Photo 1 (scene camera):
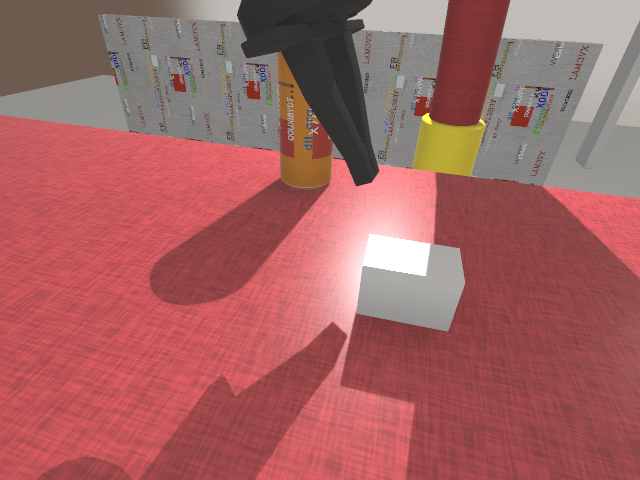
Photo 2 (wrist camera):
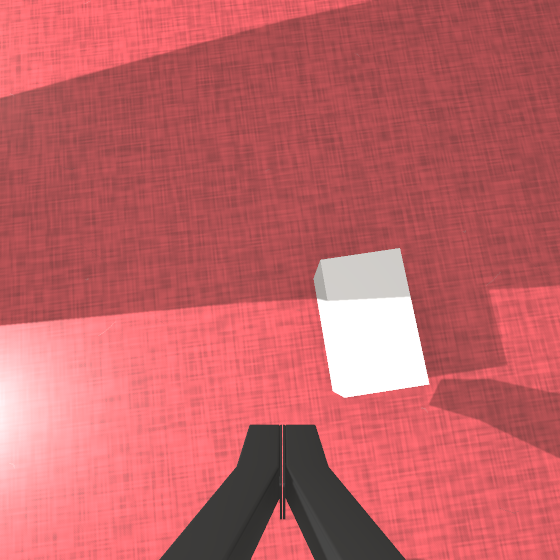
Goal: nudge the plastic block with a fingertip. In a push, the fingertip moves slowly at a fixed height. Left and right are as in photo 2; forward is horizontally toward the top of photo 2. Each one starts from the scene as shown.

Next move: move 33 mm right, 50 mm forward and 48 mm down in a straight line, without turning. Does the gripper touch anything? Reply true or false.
true

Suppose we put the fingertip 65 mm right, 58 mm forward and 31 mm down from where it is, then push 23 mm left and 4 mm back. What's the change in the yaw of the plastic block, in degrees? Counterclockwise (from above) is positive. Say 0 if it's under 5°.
25
